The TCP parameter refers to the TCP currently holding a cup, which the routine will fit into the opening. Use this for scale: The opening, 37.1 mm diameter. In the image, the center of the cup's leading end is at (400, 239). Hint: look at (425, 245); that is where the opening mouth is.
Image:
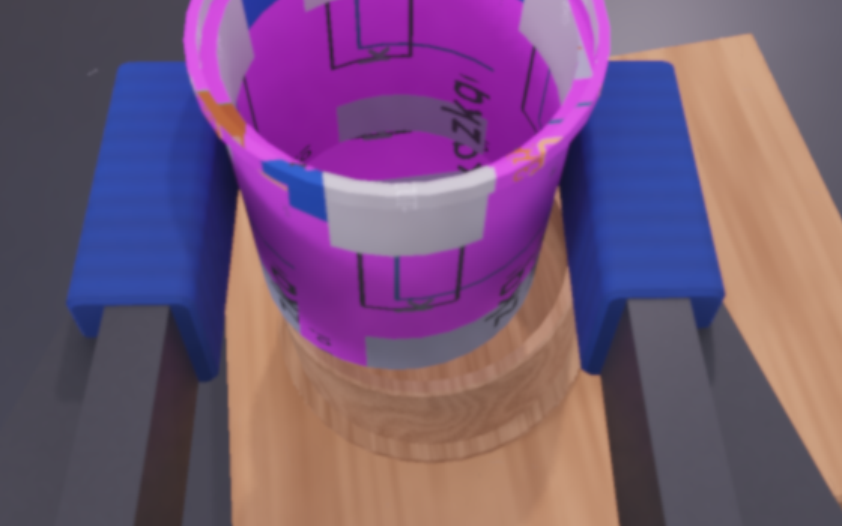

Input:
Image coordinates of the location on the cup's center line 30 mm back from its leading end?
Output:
(399, 76)

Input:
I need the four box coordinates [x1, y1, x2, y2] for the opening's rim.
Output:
[284, 131, 567, 380]

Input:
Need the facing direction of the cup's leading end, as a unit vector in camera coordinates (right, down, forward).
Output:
[-0.03, 0.63, 0.78]

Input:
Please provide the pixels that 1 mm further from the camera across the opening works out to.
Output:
6.7

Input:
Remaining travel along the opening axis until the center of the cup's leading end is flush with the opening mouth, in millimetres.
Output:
11.0 mm

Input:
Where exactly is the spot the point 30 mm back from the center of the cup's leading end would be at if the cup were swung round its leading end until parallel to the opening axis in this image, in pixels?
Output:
(370, 78)

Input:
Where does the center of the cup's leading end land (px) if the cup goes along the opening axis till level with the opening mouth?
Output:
(408, 283)

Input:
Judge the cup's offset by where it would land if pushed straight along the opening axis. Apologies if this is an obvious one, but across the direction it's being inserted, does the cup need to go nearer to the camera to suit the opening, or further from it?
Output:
further

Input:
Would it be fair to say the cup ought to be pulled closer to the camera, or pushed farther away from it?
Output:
pushed

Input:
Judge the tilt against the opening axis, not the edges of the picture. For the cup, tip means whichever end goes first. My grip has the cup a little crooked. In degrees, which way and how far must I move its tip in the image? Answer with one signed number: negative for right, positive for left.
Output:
-5°

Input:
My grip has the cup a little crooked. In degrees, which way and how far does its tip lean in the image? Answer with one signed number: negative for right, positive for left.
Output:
5°

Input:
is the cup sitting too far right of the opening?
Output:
no
